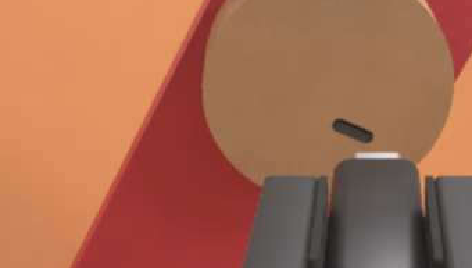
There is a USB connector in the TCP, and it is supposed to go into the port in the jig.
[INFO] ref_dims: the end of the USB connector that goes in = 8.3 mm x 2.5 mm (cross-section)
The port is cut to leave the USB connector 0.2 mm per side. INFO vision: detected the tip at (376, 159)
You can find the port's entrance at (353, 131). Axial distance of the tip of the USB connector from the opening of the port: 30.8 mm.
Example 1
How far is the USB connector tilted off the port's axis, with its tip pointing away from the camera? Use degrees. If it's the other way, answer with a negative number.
4.5
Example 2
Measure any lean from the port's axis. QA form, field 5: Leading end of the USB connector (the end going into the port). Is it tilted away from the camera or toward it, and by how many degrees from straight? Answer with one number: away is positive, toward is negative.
4.5°
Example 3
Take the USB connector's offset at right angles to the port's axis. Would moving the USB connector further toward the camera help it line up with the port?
No
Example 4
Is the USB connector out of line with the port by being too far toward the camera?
Yes
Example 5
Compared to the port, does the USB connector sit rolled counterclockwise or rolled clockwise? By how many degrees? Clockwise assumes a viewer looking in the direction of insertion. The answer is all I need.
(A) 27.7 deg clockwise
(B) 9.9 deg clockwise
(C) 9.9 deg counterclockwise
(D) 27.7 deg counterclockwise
D
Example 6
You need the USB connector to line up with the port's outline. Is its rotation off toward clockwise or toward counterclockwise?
It's off toward counterclockwise.
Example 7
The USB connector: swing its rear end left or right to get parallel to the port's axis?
right
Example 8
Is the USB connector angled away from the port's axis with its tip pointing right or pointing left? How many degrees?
6.0 deg right
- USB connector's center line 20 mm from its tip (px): (376, 218)
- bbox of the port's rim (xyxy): [332, 118, 373, 143]
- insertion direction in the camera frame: [-0.12, -0.30, 0.95]
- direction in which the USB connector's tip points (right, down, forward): [0.00, -0.25, 0.97]
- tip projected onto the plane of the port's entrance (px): (356, 84)
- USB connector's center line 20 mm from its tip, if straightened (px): (393, 225)
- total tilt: 7.5 deg
